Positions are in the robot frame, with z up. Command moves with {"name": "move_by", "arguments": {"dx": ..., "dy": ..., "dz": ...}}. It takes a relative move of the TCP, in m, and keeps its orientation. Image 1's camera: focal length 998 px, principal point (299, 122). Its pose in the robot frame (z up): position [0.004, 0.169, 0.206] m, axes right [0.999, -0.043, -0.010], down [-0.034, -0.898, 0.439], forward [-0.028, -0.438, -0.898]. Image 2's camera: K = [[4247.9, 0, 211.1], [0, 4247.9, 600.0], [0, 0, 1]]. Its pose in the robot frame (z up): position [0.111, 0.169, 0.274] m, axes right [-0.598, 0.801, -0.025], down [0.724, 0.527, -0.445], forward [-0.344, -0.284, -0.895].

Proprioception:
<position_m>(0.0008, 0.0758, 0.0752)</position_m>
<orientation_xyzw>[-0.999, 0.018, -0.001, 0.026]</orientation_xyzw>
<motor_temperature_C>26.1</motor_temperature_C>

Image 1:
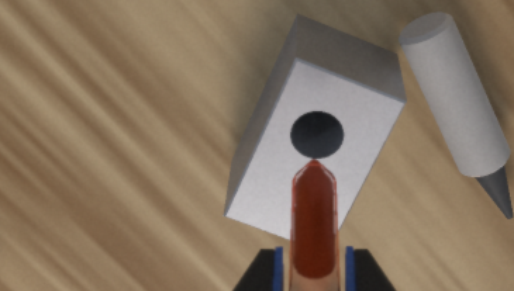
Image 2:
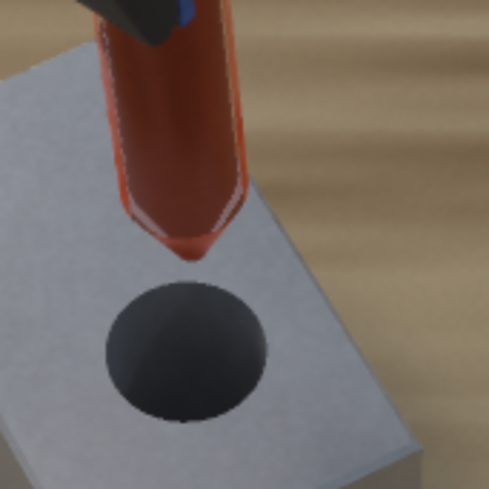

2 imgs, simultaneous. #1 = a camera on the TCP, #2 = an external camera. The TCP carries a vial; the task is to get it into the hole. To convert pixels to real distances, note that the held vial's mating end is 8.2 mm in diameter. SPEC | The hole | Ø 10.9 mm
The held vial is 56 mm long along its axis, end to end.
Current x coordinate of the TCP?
0.0008

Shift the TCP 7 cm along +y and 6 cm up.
{"name": "move_by", "arguments": {"dx": 0.0000, "dy": 0.0700, "dz": 0.0600}}
